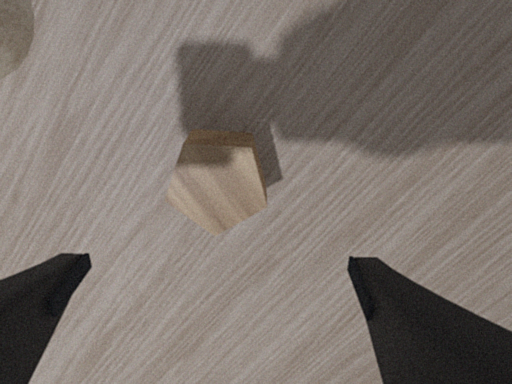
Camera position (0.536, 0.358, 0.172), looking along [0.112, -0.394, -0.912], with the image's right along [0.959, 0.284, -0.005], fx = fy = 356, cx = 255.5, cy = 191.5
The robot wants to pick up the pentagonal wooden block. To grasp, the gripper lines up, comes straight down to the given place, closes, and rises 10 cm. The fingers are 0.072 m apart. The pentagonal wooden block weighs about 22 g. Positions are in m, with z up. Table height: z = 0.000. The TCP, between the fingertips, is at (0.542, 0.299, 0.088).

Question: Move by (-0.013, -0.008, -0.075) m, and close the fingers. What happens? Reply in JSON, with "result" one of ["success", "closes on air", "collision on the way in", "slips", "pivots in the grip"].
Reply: {"result": "success"}
